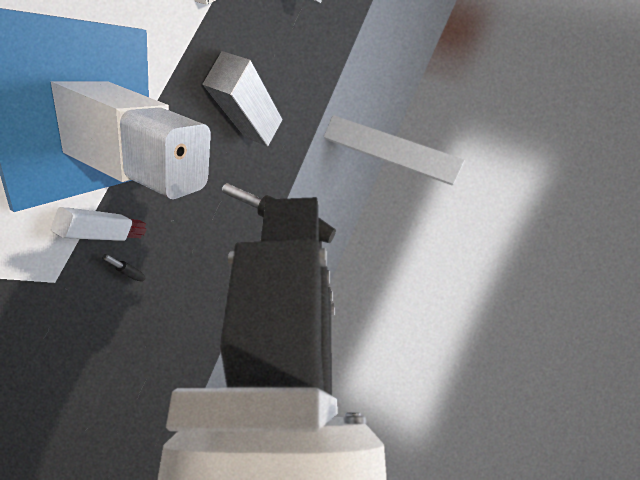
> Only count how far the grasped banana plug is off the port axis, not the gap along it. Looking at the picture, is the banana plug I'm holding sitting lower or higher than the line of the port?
lower
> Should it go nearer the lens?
No
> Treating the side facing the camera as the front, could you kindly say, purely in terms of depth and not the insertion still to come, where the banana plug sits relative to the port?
In front of it
